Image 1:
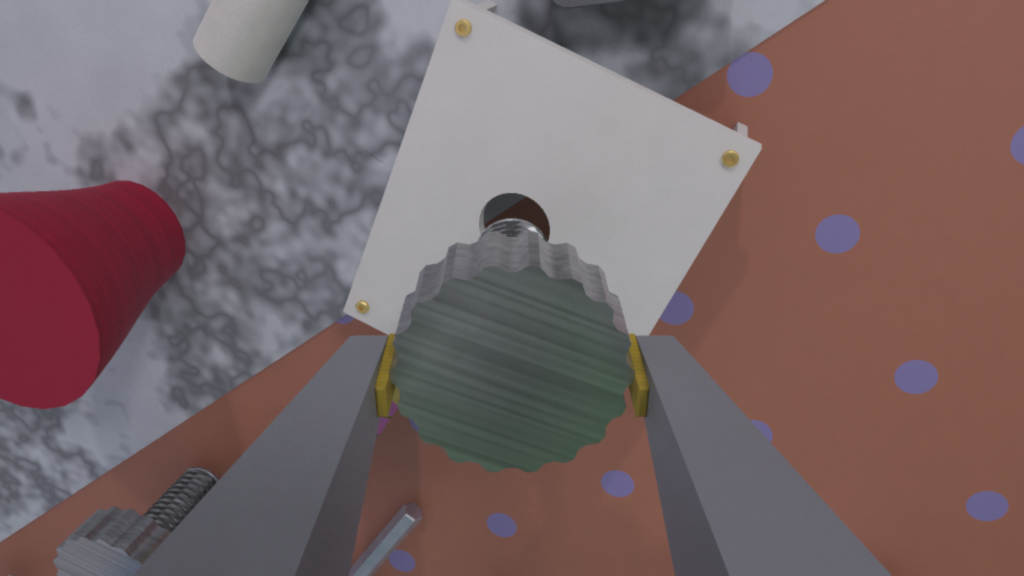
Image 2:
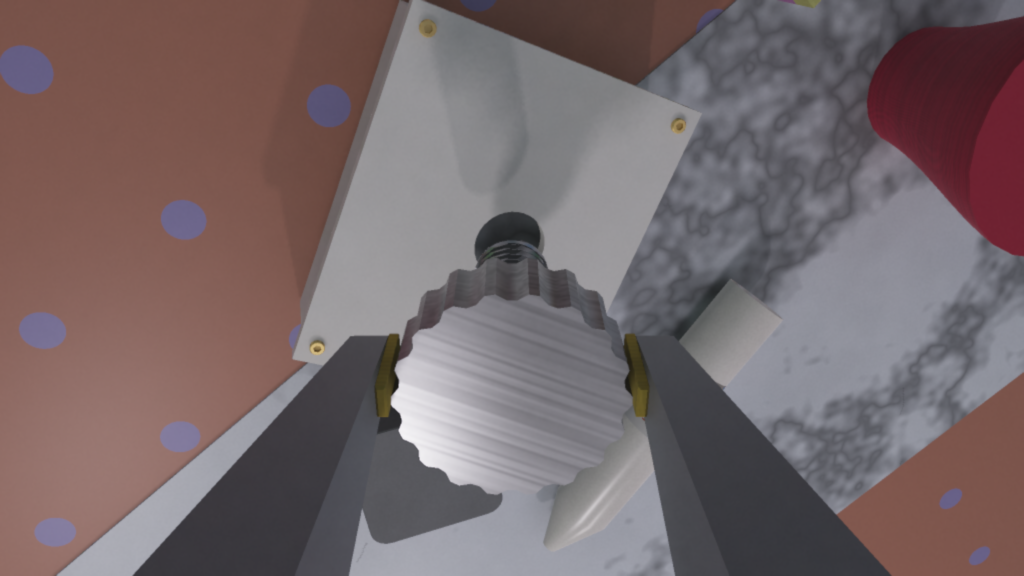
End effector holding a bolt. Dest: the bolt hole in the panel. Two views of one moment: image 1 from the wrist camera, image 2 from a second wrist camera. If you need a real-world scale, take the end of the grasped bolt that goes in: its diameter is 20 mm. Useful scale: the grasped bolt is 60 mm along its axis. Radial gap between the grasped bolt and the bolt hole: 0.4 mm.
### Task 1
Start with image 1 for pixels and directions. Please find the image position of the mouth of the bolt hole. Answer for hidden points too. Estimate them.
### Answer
(514, 227)
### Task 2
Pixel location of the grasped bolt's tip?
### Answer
(512, 251)
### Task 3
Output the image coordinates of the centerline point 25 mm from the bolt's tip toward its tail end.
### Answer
(512, 294)
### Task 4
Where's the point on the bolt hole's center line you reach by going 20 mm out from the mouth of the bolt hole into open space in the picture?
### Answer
(494, 255)
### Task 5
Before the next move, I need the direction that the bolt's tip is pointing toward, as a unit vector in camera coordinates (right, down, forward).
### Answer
[0.00, -0.44, 0.90]
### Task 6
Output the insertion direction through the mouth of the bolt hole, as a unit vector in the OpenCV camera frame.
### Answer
[0.26, -0.43, 0.87]
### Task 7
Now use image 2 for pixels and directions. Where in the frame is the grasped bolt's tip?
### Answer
(511, 271)
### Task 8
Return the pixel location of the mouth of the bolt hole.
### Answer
(509, 245)
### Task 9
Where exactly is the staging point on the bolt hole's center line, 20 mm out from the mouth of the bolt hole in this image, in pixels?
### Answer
(529, 275)
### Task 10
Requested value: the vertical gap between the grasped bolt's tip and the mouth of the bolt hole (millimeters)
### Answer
16.6
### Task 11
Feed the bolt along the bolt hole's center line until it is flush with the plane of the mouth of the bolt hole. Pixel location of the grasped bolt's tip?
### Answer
(496, 247)
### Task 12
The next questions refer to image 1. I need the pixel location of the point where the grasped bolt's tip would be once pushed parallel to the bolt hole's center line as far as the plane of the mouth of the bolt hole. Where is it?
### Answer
(527, 228)
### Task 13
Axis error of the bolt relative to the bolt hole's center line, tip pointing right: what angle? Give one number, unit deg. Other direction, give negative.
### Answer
-15
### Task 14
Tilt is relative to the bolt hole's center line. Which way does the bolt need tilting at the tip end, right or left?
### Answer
Right
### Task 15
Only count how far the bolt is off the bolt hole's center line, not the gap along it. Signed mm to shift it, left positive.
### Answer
3.8 mm
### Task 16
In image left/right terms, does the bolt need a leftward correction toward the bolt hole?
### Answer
Yes
